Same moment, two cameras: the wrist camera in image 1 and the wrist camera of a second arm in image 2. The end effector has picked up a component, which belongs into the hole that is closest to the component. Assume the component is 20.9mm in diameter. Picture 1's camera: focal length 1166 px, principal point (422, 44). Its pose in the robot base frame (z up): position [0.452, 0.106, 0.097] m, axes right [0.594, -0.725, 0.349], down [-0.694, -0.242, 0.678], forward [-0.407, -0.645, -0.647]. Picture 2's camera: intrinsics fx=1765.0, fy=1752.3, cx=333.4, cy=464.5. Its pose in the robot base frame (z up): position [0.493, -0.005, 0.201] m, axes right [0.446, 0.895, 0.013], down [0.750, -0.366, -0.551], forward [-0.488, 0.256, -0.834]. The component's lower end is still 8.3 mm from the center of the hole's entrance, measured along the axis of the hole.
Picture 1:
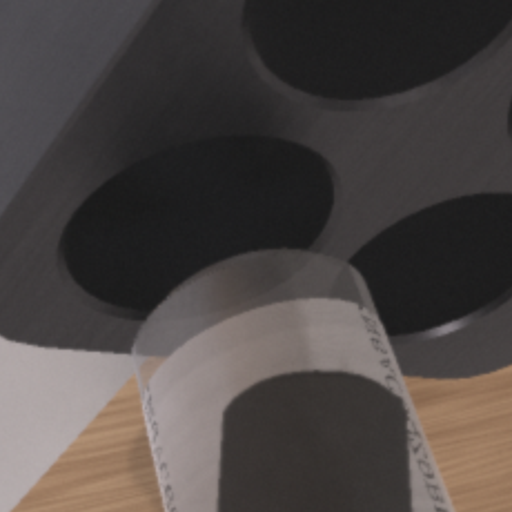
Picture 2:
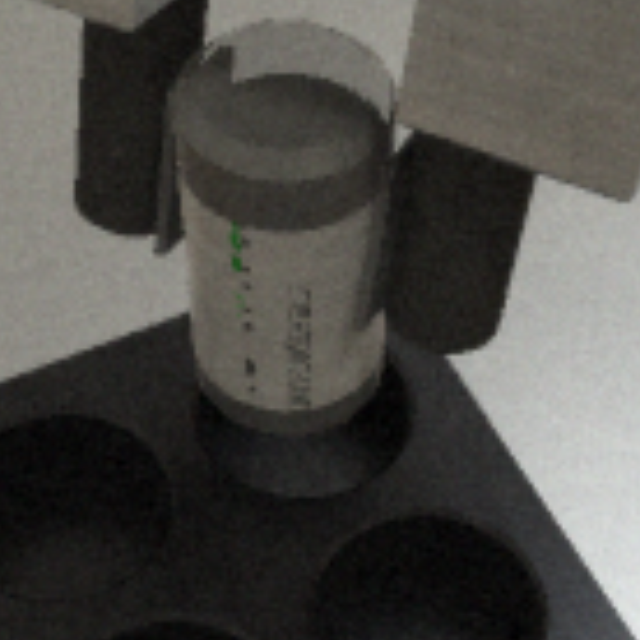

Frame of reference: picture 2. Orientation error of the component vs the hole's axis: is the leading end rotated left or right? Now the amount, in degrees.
0°
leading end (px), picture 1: (247, 309)
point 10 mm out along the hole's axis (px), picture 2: (303, 353)
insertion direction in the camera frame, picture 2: [-0.01, 0.55, 0.83]
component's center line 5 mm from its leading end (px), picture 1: (262, 357)
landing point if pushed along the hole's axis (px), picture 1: (225, 235)
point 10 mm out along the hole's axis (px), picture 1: (232, 324)
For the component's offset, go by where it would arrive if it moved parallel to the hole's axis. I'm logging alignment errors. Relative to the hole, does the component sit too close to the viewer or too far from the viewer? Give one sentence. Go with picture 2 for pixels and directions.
It sits too close to the viewer.
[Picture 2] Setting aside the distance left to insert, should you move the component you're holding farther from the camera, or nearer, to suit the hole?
Farther
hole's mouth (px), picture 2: (303, 404)
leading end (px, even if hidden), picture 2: (289, 369)
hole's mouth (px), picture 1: (206, 234)
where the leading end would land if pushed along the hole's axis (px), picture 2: (289, 411)
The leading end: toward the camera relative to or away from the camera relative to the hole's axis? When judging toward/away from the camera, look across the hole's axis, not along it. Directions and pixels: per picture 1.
away
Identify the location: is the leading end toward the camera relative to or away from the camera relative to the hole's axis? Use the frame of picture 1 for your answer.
away
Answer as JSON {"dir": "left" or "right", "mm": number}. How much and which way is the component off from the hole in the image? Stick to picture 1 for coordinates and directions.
{"dir": "right", "mm": 2}
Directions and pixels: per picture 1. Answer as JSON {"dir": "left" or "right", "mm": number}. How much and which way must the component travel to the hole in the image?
{"dir": "left", "mm": 2}
